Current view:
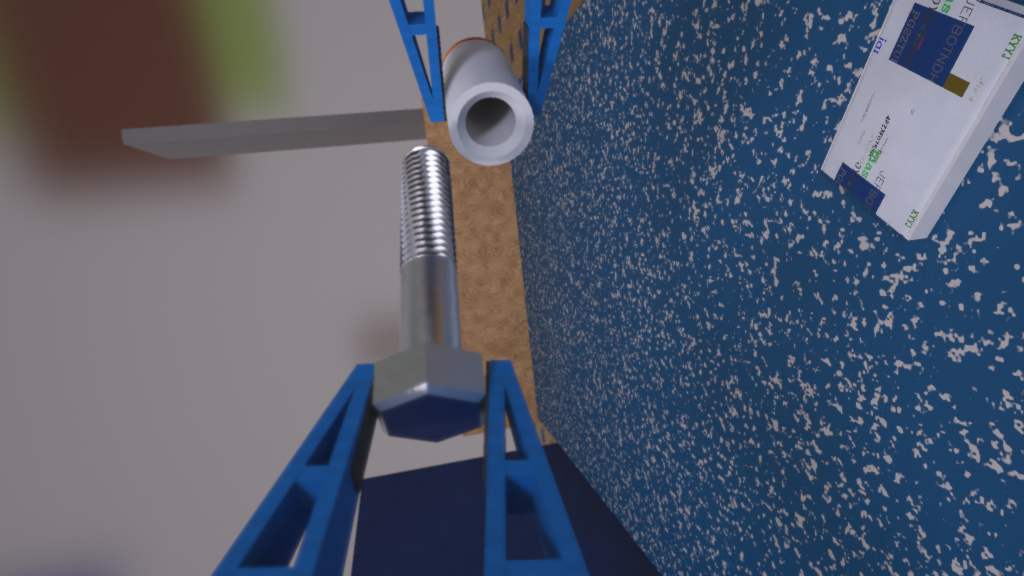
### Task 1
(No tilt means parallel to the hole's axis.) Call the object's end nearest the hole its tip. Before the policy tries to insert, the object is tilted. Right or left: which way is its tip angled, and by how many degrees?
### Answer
Right, 3.1 degrees
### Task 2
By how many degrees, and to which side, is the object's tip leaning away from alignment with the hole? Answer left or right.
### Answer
3.1 degrees, right
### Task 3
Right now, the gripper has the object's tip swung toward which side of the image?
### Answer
Right
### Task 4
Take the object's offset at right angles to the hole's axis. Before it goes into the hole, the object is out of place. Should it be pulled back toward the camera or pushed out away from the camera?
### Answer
Pulled back
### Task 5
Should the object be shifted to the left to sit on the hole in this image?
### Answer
No
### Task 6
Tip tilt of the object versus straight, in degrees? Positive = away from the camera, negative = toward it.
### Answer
-14.8°
